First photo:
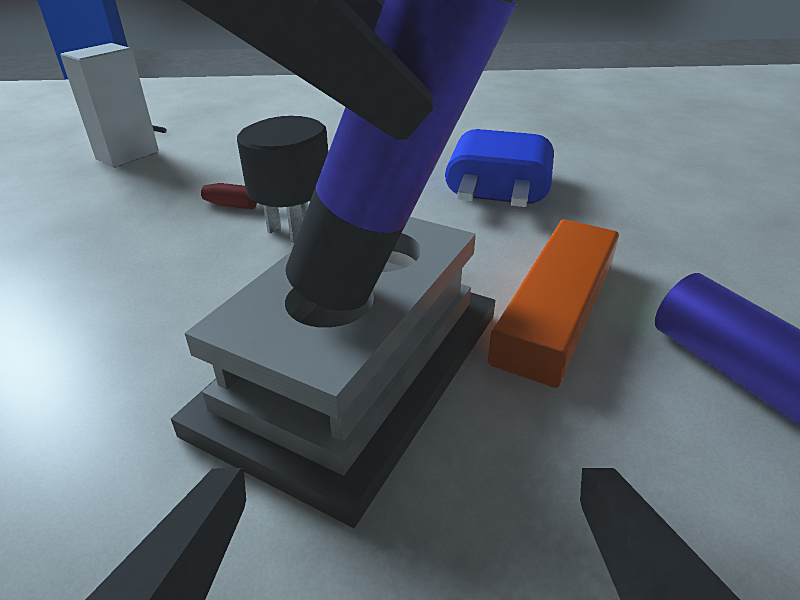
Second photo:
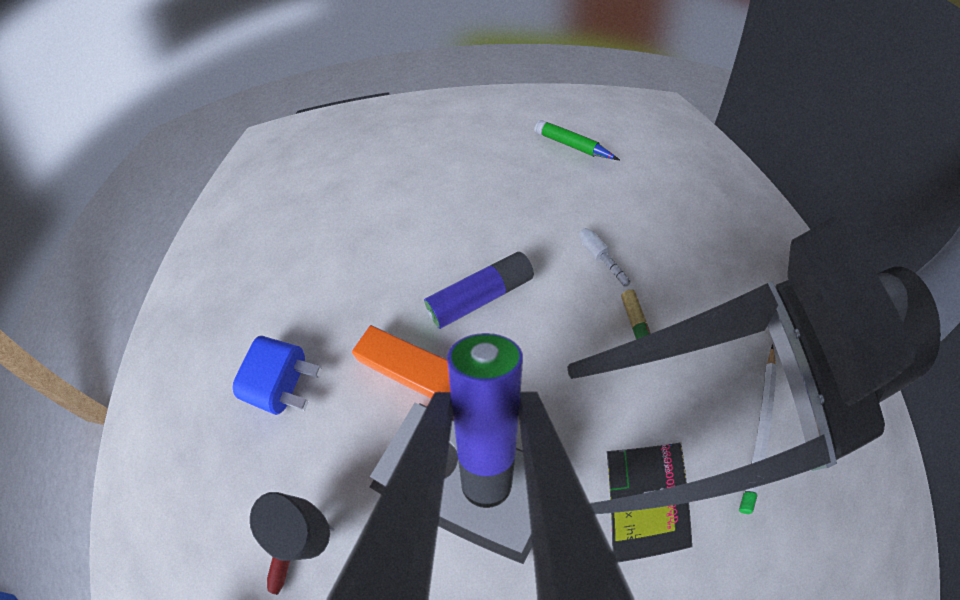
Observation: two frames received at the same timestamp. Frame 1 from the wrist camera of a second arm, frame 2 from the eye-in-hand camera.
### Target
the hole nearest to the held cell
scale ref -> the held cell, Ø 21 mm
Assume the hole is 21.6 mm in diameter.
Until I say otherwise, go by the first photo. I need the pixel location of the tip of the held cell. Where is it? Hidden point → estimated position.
(328, 281)

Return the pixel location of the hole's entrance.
(329, 299)

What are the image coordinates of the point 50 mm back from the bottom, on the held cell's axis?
(414, 84)

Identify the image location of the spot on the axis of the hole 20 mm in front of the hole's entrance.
(322, 227)

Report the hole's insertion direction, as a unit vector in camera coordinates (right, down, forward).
[0.00, 0.80, 0.60]

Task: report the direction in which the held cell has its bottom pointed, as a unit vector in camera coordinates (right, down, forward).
[-0.40, 0.72, 0.57]

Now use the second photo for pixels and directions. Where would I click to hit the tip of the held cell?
(486, 482)

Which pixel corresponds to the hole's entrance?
(486, 483)

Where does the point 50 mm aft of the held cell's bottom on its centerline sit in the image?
(485, 403)

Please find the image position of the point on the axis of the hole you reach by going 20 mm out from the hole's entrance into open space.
(486, 478)

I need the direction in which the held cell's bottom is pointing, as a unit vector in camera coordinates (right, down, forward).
[0.02, 0.87, 0.49]

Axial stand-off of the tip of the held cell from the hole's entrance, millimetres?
6 mm

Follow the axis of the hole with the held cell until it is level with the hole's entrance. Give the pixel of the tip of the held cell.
(486, 483)

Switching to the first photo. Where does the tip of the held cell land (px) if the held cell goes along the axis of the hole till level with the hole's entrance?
(329, 299)

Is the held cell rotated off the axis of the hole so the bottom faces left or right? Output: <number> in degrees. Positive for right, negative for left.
-22.9

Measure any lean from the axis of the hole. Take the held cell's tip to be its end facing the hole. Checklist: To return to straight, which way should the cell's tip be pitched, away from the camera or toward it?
The tip should be pitched 5.1° toward the camera.

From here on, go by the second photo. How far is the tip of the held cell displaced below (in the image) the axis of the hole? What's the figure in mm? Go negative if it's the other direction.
0

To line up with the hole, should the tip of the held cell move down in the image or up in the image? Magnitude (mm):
0 mm
